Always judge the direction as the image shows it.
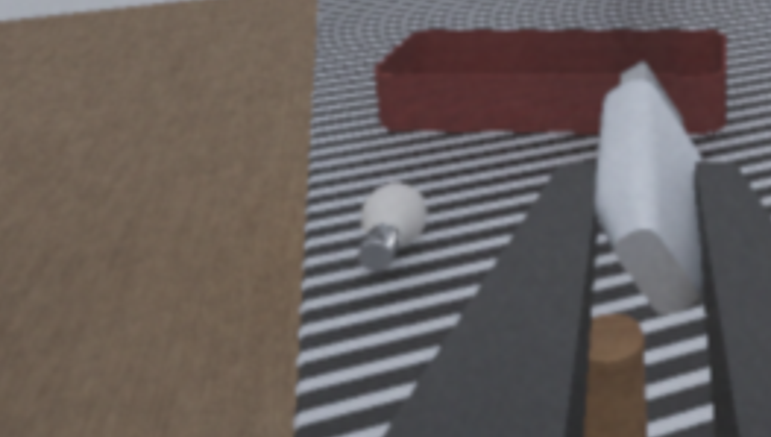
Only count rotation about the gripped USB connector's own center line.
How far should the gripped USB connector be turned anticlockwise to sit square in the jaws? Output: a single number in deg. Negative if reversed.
-32

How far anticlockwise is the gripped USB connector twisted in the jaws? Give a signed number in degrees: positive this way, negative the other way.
32
